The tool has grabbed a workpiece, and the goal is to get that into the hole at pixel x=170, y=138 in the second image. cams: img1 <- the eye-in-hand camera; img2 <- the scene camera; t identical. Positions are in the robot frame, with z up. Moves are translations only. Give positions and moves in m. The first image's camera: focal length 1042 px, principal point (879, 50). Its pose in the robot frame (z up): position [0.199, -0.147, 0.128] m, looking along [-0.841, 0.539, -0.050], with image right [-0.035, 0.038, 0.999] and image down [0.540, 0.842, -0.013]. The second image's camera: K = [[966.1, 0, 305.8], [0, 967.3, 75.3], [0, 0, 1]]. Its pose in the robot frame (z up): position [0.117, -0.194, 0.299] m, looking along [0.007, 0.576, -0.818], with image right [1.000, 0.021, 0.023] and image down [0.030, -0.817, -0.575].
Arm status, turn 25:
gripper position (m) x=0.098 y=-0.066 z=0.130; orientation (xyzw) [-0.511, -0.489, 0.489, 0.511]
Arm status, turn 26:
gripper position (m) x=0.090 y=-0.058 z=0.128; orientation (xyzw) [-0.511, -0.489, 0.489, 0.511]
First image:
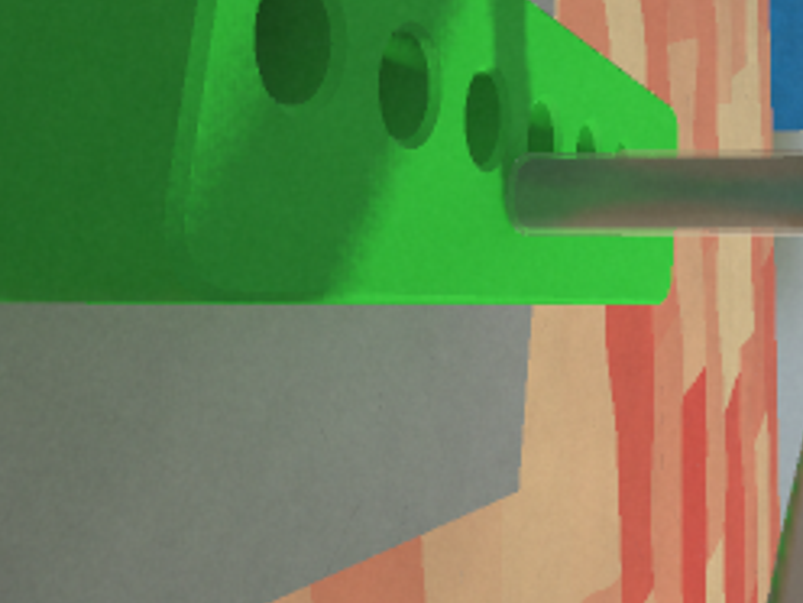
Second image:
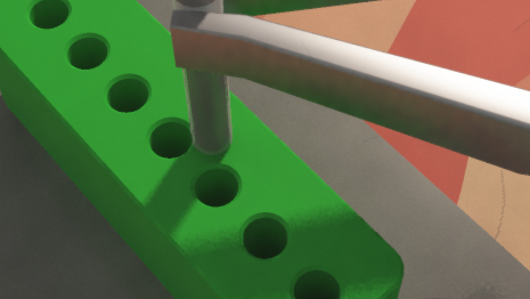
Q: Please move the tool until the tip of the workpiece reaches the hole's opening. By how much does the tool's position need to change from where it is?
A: x=-0.011 y=0.000 z=0.000
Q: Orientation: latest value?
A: [-0.511, -0.489, 0.489, 0.511]
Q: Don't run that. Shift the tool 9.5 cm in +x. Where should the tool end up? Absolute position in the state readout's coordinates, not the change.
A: x=0.185 y=-0.058 z=0.128
